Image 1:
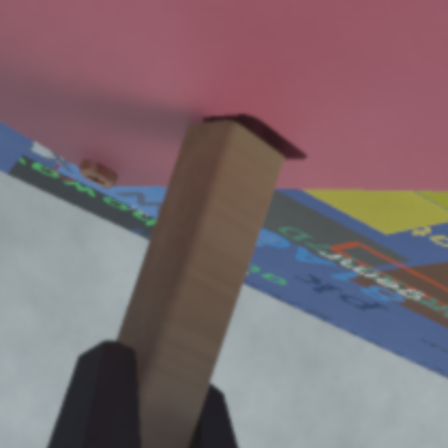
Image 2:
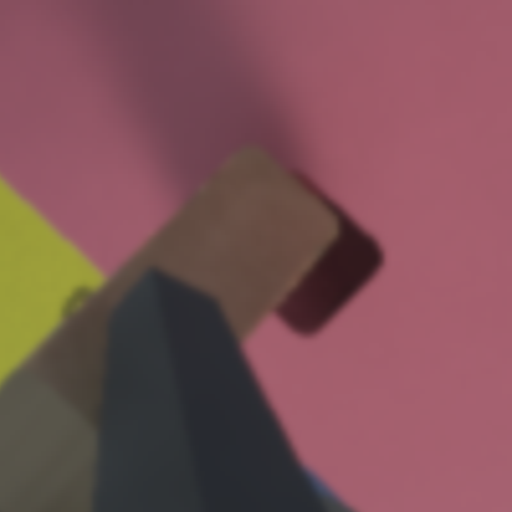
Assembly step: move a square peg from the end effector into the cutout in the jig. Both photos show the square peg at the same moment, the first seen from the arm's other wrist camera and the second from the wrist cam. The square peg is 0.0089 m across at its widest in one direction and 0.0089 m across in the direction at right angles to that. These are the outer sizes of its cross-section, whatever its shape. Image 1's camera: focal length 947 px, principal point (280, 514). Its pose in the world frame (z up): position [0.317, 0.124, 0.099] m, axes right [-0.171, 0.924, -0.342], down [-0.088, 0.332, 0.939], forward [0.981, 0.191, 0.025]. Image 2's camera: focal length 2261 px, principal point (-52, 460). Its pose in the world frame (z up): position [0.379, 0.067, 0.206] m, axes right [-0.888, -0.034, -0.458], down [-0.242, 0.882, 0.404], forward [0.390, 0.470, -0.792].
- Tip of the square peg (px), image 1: (236, 142)
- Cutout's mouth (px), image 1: (254, 138)
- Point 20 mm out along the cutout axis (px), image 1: (192, 310)
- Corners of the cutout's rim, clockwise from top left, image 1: (196, 117), (251, 113), (313, 159), (257, 160)
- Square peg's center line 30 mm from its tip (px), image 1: (151, 395)
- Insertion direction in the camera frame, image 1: [0.34, -0.94, -0.02]
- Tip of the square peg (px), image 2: (258, 224)
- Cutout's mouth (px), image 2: (299, 254)
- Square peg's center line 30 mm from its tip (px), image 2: (94, 400)
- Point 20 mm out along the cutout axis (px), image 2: (192, 360)
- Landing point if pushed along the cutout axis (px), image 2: (260, 223)
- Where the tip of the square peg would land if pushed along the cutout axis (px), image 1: (237, 140)
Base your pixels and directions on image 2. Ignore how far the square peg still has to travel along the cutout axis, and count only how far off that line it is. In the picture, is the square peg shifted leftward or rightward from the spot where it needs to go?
It's shifted leftward.
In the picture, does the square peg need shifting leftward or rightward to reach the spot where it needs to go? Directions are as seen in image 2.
It needs shifting rightward.
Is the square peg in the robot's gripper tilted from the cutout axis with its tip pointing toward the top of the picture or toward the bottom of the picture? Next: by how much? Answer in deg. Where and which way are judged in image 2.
Up, 1 degree
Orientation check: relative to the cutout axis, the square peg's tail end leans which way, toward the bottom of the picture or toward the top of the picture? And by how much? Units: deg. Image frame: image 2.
Down, 1 degree
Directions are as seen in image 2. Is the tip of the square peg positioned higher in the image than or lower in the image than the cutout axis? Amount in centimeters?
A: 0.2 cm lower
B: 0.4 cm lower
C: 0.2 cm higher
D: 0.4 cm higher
C
